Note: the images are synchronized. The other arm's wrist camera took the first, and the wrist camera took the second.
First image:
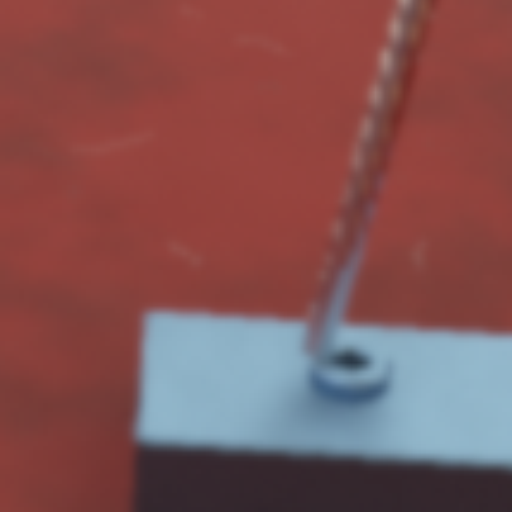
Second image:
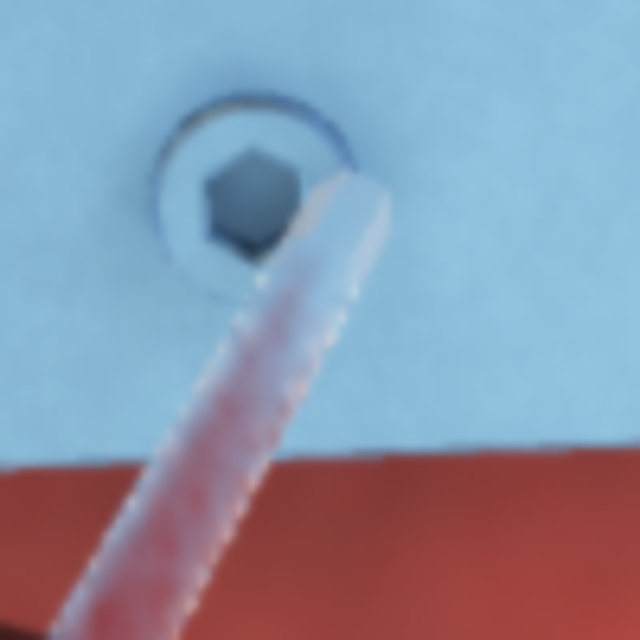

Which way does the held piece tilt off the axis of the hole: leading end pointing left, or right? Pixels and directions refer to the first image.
Left

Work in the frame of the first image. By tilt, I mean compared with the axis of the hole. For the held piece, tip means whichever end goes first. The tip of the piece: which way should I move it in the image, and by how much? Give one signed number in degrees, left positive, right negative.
-9°

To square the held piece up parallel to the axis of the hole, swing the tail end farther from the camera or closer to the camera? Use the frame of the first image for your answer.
Closer

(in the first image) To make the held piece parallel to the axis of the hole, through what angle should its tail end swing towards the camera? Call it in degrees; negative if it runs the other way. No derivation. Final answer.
8
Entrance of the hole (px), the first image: (351, 359)
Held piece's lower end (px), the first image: (314, 352)
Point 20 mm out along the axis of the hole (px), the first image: (374, 180)
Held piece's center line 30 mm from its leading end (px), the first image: (397, 68)
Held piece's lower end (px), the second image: (351, 209)
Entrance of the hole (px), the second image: (255, 205)
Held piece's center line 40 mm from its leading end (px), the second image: (170, 534)
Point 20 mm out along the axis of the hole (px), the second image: (256, 280)
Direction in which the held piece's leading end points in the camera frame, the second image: [0.18, -0.31, 0.93]
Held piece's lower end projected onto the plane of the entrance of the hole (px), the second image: (351, 208)
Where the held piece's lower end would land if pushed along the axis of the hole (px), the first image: (314, 355)
